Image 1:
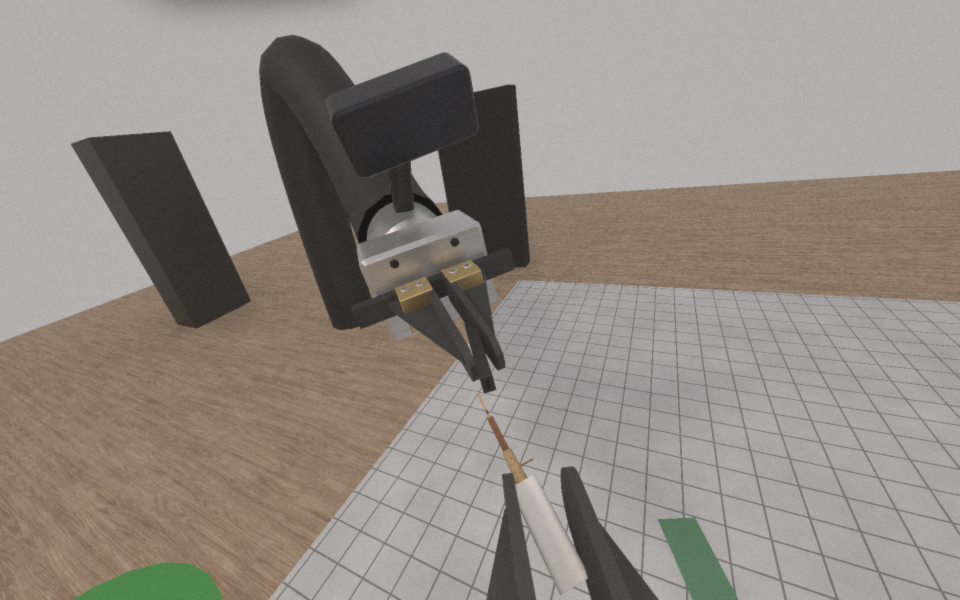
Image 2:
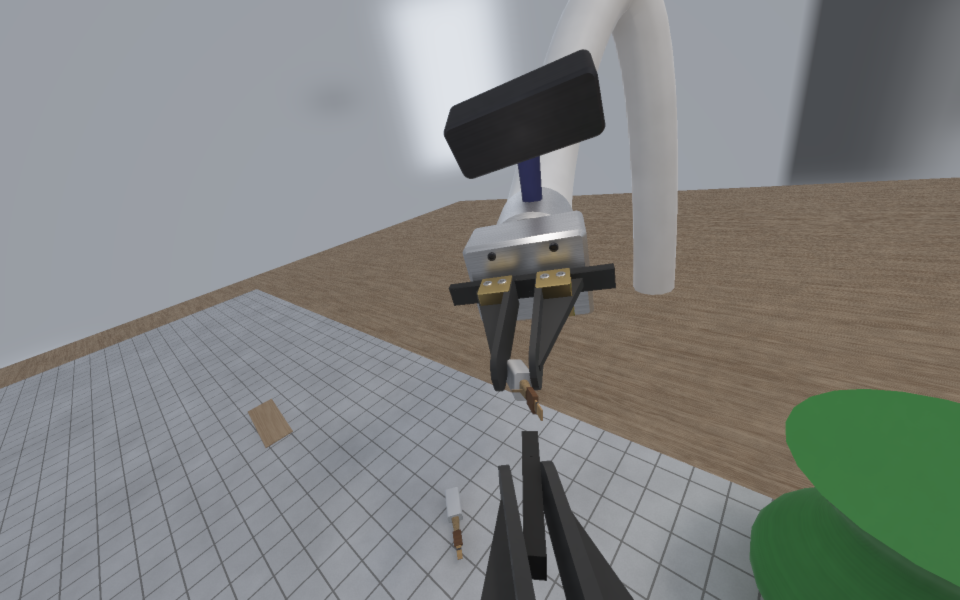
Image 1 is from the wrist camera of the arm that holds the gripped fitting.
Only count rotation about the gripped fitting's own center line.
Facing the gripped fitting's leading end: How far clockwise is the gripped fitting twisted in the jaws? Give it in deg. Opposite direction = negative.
8
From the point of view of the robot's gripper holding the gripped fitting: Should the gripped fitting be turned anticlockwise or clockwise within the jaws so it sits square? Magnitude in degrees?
Clockwise, 8 deg
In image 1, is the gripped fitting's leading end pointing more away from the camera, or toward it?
Away
